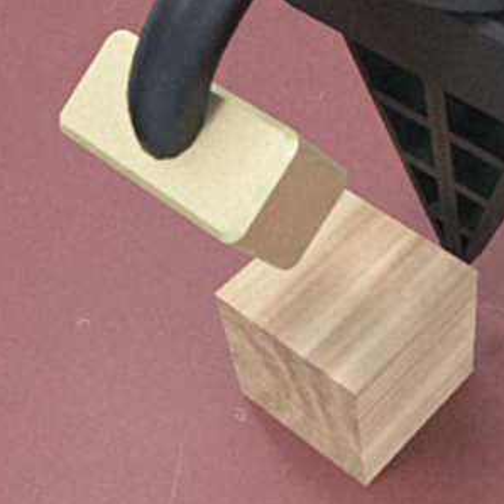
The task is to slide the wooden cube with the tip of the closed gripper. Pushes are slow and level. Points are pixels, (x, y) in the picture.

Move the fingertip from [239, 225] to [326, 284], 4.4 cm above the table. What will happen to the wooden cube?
It slides along with almost no turn.
